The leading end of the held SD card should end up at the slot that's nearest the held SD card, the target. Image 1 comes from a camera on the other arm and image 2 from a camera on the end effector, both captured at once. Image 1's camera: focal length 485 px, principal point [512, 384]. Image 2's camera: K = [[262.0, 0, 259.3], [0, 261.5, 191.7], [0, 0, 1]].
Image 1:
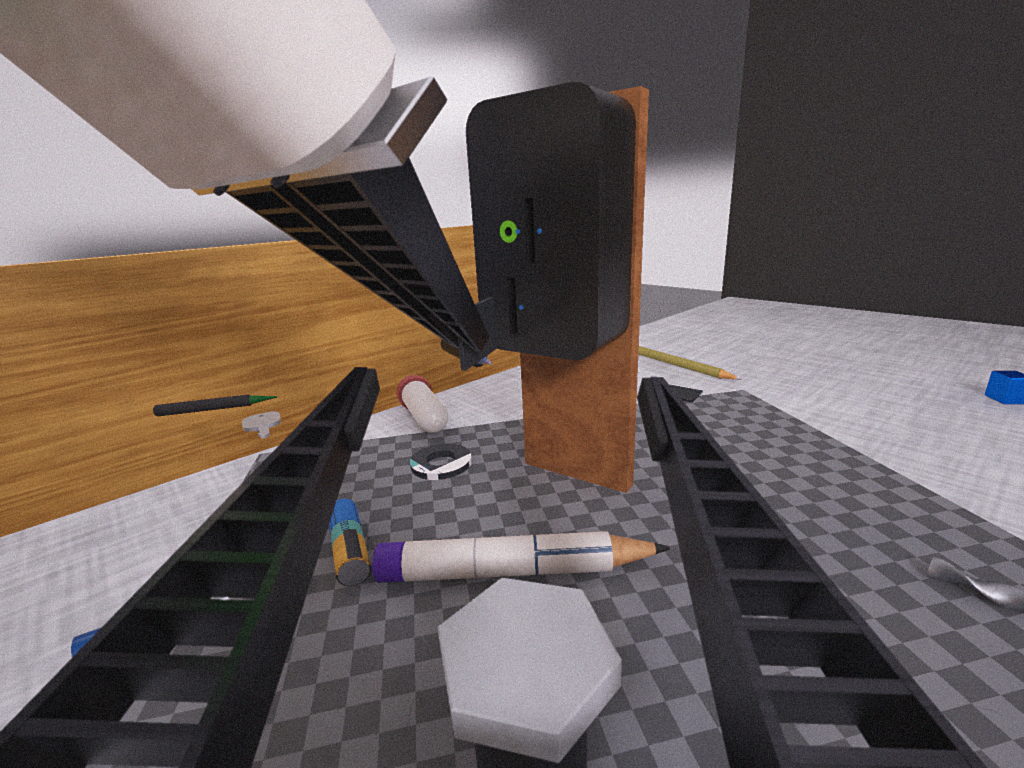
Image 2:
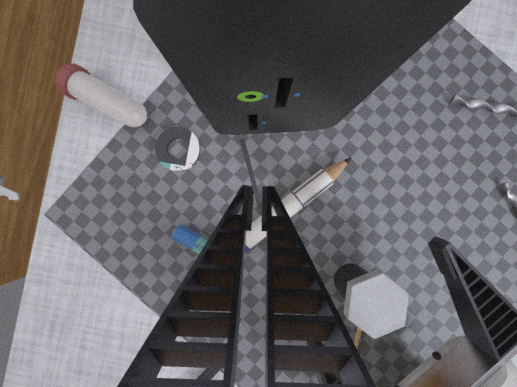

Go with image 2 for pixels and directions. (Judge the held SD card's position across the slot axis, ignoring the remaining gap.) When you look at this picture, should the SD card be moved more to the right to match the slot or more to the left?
right

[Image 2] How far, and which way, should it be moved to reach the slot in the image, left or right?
5.1 mm right

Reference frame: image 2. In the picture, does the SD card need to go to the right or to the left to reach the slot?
It needs to go to the right.

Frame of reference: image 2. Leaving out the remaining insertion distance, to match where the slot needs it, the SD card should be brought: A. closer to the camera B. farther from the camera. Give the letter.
A

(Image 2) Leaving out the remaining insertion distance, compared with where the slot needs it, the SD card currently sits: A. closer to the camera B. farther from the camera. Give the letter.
B

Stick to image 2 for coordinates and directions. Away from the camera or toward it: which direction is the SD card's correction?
Toward the camera.

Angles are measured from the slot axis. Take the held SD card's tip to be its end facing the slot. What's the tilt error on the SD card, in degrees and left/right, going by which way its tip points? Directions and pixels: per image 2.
12° left

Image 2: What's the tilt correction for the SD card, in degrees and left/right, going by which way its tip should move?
12° right

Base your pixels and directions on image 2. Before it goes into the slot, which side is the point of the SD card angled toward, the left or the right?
It's angled toward the left.
